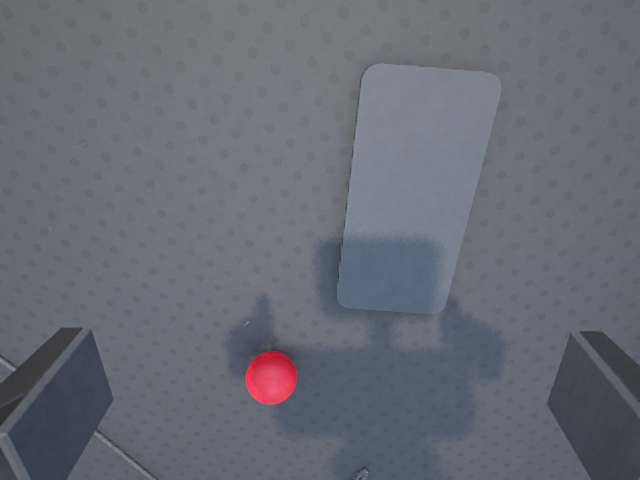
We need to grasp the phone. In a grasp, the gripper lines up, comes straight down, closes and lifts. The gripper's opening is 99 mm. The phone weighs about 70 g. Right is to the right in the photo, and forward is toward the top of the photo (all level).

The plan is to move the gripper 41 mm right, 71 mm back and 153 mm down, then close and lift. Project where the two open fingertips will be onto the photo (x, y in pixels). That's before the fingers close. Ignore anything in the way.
(313, 276) and (471, 276)

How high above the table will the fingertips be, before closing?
5 mm

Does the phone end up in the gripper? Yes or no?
Yes

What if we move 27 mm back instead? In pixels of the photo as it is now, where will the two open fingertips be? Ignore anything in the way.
(129, 447) and (528, 452)
